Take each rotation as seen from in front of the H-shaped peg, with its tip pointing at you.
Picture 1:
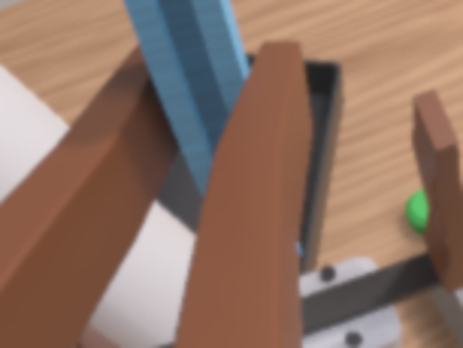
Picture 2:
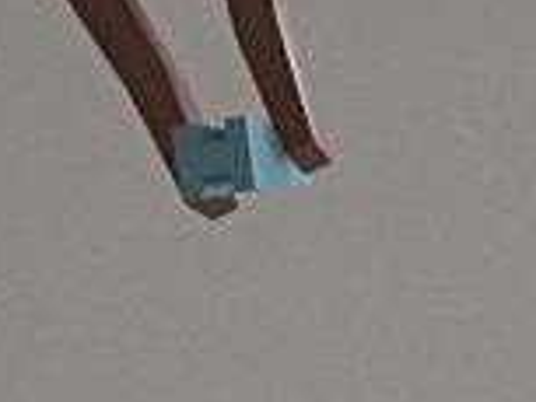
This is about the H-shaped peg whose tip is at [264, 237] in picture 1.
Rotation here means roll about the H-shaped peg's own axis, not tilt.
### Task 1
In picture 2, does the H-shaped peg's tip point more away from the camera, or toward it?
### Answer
Toward
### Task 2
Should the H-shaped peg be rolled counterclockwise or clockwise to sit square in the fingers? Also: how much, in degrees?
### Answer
17 degrees counterclockwise
